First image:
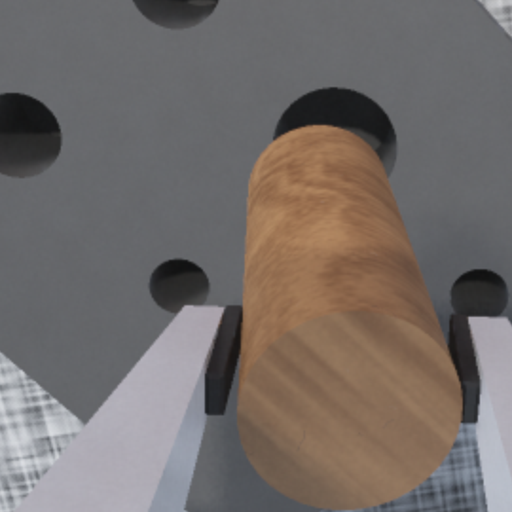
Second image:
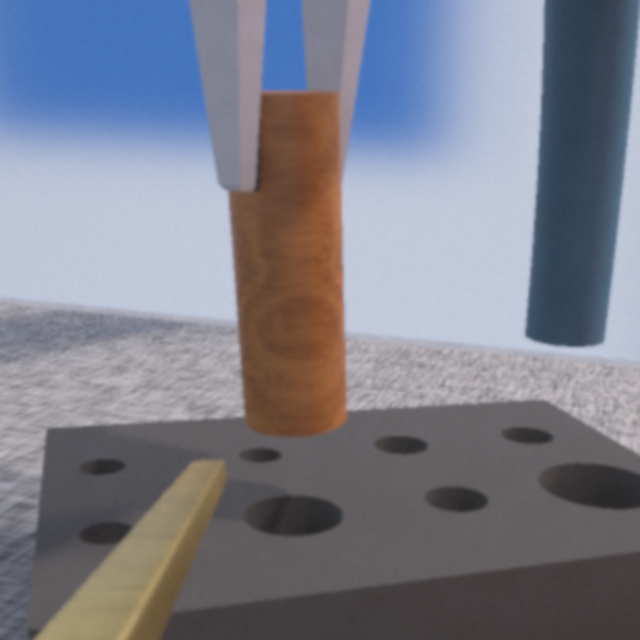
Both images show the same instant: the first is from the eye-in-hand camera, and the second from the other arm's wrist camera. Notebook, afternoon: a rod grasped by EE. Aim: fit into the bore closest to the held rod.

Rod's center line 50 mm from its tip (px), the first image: x=337, y=319
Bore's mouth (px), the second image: x=293, y=514
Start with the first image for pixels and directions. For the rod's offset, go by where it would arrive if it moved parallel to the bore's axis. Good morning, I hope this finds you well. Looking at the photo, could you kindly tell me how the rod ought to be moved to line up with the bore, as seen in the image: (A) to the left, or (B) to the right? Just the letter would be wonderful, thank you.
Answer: B
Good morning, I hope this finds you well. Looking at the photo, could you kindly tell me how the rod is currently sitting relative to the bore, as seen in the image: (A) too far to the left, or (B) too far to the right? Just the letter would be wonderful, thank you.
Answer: A
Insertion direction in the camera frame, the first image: [-0.04, -0.29, 0.95]
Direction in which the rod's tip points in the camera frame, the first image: [-0.13, -0.30, 0.94]
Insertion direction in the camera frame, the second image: [-0.05, 0.94, 0.32]
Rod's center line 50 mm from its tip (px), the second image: x=285, y=205
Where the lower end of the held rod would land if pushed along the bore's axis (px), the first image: x=324, y=151
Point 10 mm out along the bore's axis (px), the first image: x=333, y=163
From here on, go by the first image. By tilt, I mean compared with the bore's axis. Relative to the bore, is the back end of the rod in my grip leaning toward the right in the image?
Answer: Yes
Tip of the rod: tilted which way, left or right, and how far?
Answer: 5° to the left
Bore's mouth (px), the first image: x=335, y=148
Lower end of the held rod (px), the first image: x=318, y=192
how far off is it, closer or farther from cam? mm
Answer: farther, 1 mm
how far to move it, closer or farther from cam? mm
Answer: closer, 1 mm
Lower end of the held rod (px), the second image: x=296, y=417
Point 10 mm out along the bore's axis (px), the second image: x=294, y=477
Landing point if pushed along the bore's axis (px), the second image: x=295, y=511
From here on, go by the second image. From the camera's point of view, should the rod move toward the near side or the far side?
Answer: Toward the near side.
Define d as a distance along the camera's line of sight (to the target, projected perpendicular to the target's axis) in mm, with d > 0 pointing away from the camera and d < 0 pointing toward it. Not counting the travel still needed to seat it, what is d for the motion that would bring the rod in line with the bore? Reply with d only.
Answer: -2
